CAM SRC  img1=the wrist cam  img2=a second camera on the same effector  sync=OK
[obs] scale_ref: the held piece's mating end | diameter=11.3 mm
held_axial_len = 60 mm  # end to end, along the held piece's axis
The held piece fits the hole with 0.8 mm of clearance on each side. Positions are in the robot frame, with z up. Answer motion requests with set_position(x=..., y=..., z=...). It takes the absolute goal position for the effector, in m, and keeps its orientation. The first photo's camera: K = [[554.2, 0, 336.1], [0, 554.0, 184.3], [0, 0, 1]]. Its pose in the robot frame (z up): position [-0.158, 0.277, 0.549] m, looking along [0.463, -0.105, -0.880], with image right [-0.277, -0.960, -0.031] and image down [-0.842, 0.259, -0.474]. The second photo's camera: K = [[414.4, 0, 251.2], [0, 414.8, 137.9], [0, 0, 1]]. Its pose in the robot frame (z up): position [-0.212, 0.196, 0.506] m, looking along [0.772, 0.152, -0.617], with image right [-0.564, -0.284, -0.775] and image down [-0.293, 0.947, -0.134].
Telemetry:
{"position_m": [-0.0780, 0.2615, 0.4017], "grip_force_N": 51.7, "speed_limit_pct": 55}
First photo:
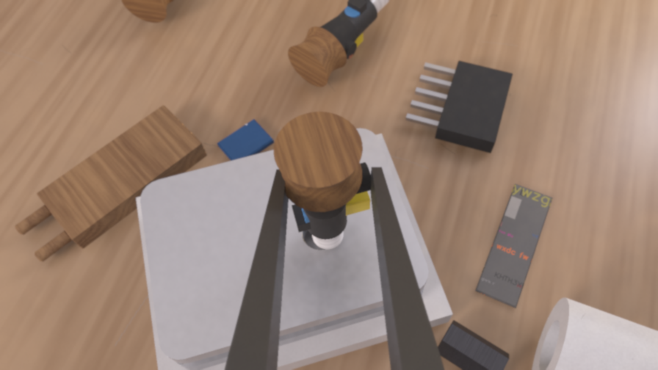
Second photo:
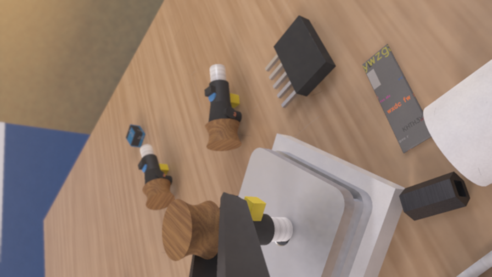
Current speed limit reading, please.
55%
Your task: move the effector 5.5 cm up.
set_position(x=-0.0780, y=0.2615, z=0.4567)
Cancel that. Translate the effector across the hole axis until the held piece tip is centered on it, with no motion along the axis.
set_position(x=-0.0761, y=0.2639, z=0.4017)
